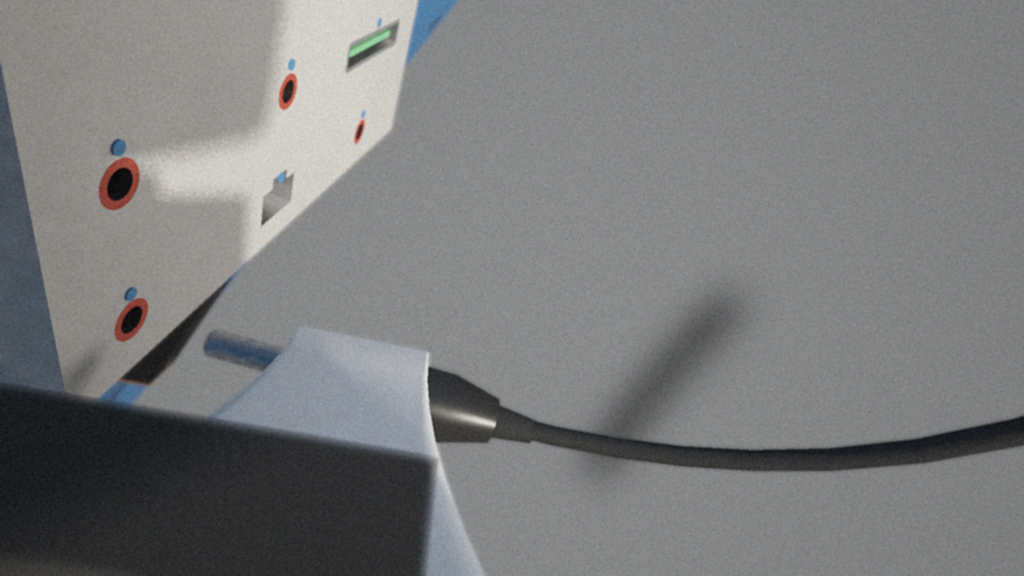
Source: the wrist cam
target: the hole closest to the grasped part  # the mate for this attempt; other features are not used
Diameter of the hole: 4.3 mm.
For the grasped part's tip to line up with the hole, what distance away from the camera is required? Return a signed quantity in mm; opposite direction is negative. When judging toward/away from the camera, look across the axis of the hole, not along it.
+2
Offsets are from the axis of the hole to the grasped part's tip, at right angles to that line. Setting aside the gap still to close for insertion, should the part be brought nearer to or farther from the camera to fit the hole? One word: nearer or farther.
farther
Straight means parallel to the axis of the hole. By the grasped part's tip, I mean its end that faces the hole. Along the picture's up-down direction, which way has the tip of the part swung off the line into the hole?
Downward
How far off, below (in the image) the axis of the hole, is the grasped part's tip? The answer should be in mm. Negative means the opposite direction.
-1
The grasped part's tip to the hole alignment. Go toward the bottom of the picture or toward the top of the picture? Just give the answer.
Down
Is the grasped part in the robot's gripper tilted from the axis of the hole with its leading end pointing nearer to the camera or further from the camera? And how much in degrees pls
2° nearer
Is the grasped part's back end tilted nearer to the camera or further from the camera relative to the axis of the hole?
Further
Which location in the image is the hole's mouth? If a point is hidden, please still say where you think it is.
[131, 319]
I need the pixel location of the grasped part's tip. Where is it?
[208, 341]
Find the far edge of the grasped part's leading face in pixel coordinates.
[211, 342]
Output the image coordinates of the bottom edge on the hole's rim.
[124, 333]
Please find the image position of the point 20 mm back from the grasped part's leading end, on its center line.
[347, 380]
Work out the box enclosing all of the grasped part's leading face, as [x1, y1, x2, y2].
[203, 331, 213, 351]
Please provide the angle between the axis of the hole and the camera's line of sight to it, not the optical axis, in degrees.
62
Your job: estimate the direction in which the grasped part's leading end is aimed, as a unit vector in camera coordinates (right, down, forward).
[-0.95, -0.29, -0.09]
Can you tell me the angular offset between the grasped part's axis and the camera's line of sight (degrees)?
71
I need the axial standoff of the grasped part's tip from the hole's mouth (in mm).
12
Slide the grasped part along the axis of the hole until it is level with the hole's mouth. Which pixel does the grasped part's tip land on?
[129, 311]
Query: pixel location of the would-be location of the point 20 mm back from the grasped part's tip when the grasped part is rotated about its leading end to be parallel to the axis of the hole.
[342, 392]
